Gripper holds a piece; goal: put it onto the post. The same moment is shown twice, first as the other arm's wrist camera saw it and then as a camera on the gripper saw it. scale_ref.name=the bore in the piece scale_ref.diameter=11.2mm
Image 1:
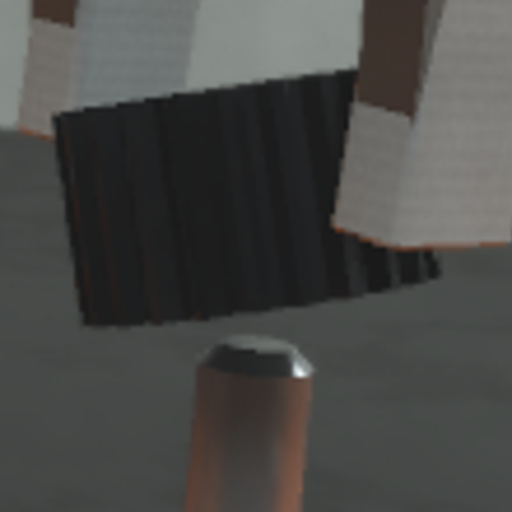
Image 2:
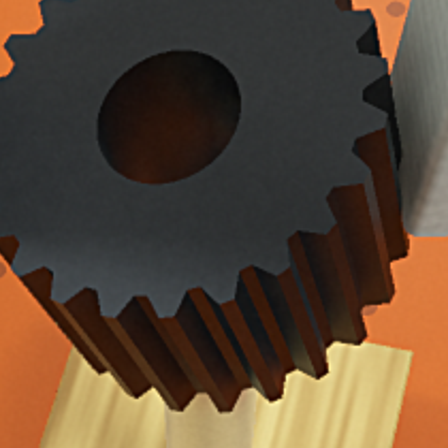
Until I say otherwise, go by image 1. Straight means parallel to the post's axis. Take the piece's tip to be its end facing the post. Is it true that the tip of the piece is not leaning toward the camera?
No

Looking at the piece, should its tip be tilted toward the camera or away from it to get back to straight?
away

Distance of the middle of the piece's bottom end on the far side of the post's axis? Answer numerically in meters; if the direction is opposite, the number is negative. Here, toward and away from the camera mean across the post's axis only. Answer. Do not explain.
-0.0017

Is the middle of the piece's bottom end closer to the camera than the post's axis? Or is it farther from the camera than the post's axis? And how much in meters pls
Closer, 0.0017 m

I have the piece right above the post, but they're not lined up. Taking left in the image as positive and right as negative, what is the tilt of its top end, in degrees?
14°

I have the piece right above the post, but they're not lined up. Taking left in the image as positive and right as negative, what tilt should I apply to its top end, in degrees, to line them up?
-14°
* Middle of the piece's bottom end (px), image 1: (259, 299)
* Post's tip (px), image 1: (257, 343)
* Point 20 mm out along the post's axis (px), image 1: (278, 125)
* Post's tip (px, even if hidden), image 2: (211, 257)
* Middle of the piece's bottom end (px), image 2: (224, 241)
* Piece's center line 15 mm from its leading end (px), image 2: (181, 147)
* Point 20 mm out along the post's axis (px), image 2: (212, 107)
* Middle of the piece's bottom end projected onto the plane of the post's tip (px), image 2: (223, 268)
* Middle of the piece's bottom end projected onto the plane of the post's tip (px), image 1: (255, 346)

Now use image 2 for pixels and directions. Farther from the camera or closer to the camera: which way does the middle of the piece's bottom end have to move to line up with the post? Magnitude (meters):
Farther, 0.0013 m

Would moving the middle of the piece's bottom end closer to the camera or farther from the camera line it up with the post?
Farther

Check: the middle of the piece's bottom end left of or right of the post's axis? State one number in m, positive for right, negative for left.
0.0012

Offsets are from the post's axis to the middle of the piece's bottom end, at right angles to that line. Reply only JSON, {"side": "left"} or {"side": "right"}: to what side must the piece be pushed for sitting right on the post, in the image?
{"side": "left"}
